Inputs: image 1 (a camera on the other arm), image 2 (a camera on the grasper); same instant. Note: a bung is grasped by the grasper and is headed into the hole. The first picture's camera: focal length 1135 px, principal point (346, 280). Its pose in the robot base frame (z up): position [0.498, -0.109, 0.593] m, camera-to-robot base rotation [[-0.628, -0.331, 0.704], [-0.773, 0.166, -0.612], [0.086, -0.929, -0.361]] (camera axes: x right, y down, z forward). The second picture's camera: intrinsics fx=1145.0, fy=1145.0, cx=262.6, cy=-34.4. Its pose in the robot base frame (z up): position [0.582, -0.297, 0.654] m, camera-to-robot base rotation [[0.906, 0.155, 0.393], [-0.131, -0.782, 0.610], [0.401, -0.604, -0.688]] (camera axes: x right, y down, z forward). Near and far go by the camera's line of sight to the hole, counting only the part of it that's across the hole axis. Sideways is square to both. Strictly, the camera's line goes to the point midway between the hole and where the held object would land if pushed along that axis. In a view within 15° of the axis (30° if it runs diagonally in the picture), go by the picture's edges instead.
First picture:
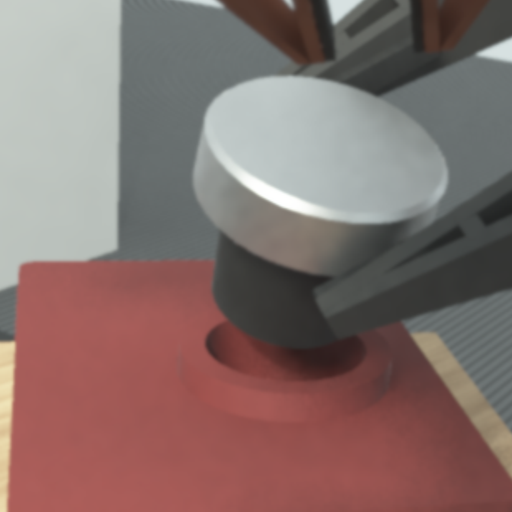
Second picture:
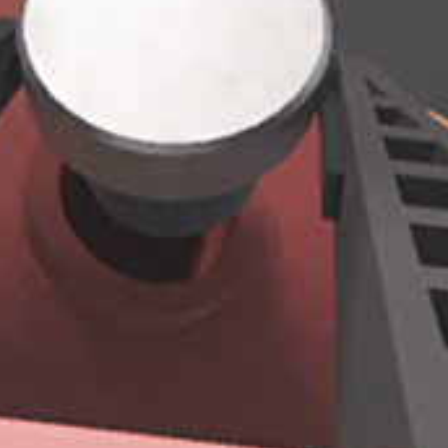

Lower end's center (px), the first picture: (284, 297)
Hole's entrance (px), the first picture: (286, 345)
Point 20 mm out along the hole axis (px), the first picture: (294, 235)
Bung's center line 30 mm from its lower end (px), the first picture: (326, 151)
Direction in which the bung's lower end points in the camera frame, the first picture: [-0.25, 0.75, 0.61]
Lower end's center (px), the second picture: (173, 158)
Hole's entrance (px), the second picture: (151, 193)
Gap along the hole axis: 9.0 mm
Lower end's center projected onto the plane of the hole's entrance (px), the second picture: (152, 188)
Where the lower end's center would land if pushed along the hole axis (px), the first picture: (280, 345)

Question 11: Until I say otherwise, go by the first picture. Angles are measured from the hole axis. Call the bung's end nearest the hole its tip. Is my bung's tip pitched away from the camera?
Yes.

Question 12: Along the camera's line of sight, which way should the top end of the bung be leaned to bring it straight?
Away from the camera
